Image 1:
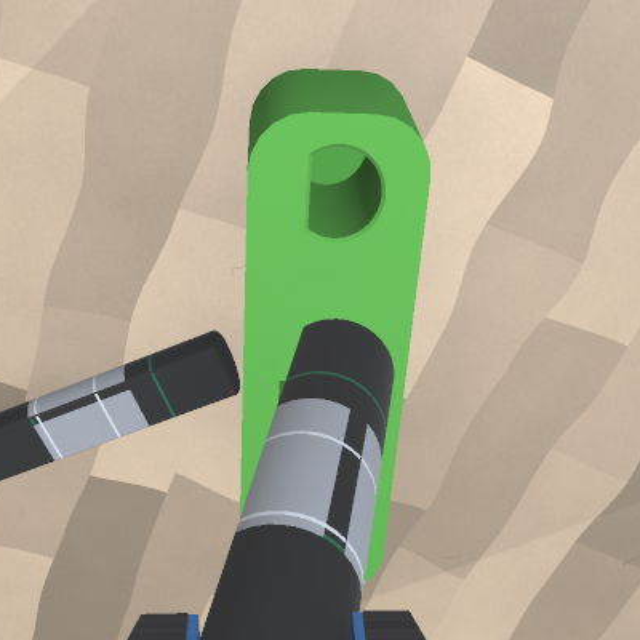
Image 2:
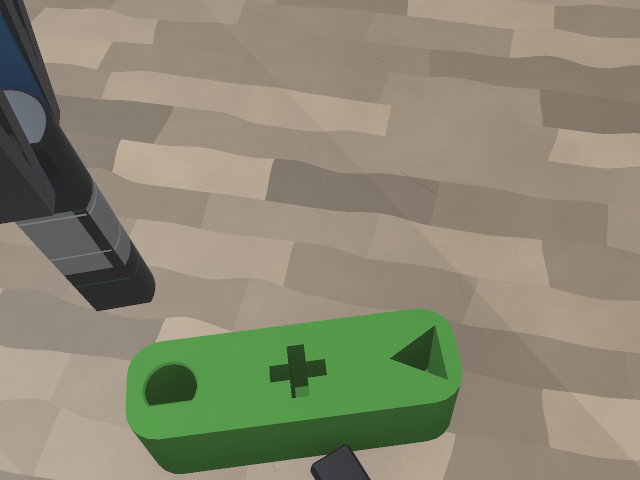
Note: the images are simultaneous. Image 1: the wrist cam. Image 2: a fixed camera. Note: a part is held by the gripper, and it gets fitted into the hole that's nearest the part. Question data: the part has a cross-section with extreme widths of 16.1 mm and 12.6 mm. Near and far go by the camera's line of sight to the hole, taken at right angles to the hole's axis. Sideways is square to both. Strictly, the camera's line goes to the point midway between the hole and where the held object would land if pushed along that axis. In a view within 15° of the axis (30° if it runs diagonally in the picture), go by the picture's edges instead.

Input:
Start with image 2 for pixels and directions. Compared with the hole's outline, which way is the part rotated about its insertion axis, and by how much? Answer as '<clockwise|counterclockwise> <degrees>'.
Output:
counterclockwise 3
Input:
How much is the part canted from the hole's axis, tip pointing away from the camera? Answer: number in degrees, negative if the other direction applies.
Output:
+9
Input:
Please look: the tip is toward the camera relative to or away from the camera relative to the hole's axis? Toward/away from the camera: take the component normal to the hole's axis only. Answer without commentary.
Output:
Toward
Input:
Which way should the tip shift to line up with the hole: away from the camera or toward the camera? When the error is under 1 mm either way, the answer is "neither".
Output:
Away
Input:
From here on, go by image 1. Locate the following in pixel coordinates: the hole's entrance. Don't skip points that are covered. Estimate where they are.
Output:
[336, 194]
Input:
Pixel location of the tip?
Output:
[336, 371]
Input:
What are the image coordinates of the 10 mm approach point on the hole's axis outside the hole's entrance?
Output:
[340, 212]
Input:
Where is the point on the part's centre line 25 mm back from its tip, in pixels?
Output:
[313, 463]
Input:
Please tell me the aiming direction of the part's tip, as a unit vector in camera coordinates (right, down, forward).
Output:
[0.17, -0.59, 0.79]
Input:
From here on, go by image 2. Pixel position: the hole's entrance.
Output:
[170, 387]
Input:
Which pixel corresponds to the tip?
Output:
[123, 290]
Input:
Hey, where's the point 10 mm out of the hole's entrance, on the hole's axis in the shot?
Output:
[163, 374]
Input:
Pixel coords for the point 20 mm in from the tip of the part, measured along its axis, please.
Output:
[98, 258]
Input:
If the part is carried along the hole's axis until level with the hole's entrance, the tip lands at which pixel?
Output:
[181, 396]
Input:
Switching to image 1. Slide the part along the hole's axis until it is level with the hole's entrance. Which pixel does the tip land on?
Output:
[316, 212]
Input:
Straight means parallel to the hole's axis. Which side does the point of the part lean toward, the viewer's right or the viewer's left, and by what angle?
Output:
The viewer's right, 9°
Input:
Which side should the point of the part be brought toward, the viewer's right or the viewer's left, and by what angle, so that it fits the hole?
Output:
The viewer's left, 9°
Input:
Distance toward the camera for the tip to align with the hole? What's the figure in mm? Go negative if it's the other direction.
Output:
+2.6
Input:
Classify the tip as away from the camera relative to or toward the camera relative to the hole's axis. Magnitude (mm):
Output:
2.6 mm away
